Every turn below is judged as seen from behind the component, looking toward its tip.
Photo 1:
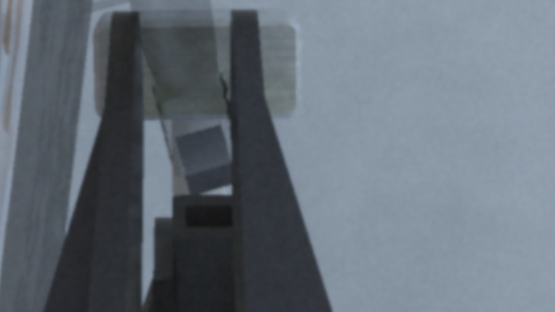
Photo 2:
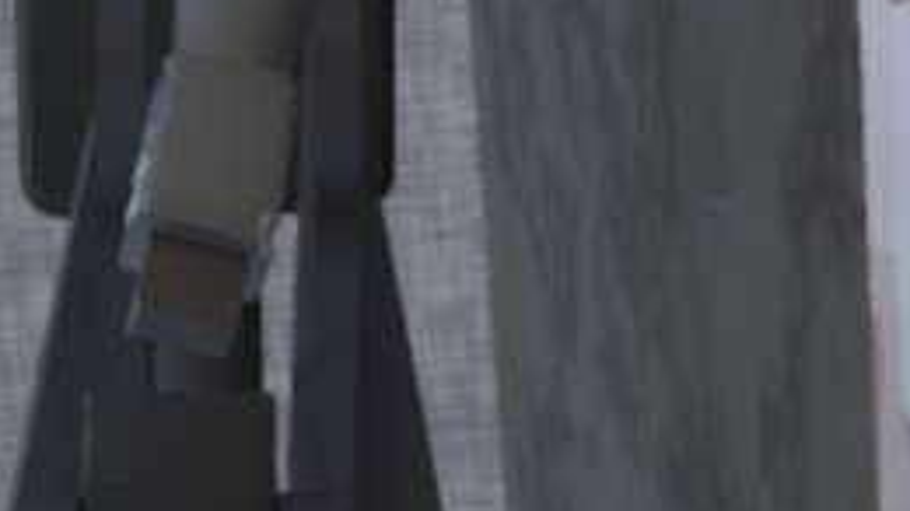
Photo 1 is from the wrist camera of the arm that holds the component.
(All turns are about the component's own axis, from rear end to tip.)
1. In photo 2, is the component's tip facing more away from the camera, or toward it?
Toward

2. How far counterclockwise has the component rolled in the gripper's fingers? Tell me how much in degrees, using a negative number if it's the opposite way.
14
